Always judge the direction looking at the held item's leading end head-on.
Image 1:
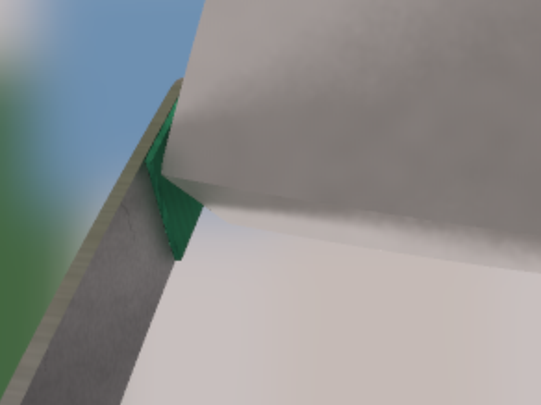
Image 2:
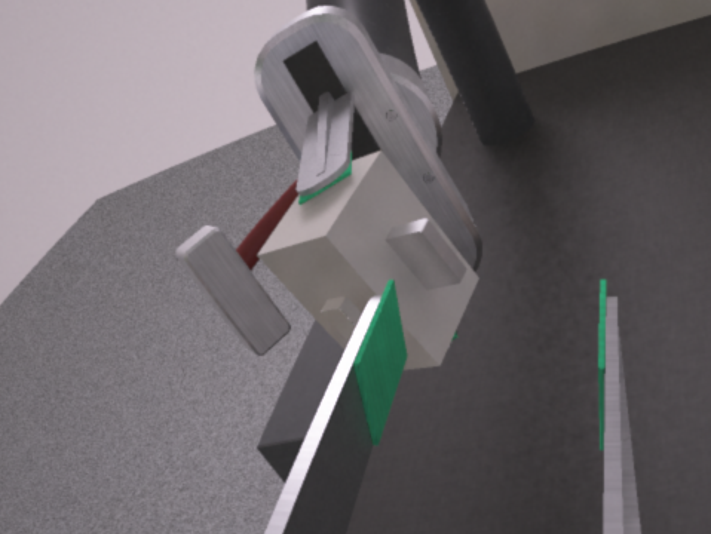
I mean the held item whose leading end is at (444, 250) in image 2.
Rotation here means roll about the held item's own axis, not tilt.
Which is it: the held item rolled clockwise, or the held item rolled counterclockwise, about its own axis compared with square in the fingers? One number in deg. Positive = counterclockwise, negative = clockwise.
8
